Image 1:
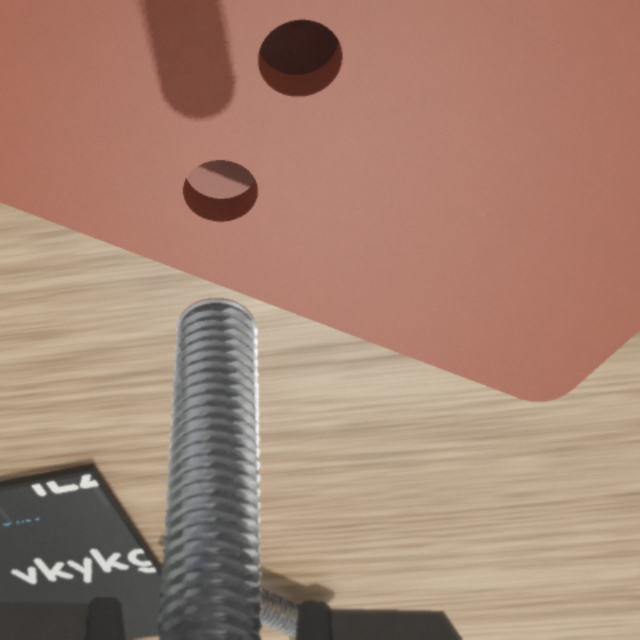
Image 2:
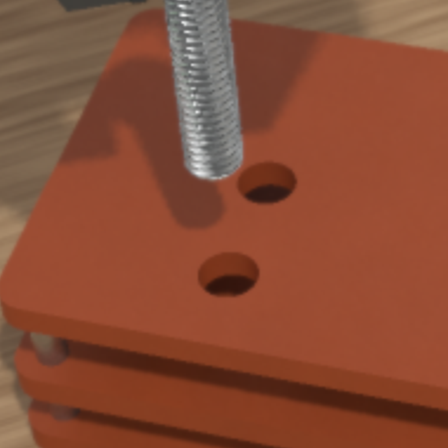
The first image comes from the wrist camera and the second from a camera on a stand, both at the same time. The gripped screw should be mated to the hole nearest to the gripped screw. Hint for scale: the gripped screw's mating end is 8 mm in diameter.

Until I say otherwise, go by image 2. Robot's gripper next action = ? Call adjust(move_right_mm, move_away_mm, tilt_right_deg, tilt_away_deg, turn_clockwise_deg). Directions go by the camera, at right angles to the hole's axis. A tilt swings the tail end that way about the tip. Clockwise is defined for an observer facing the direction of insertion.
adjust(0.0, 0.0, 0, 0, 0)
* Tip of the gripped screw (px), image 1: (216, 324)
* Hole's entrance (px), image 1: (220, 191)
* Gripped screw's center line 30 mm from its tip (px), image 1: (210, 596)
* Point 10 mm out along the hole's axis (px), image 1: (218, 246)
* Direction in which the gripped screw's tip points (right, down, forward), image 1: [0.02, -0.70, 0.71]
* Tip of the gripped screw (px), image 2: (214, 160)
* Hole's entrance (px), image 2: (228, 274)
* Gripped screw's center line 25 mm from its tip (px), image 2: (197, 16)
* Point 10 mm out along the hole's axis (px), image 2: (222, 225)
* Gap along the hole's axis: 22 mm
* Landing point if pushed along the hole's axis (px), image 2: (228, 274)
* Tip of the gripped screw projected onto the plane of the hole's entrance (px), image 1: (220, 191)
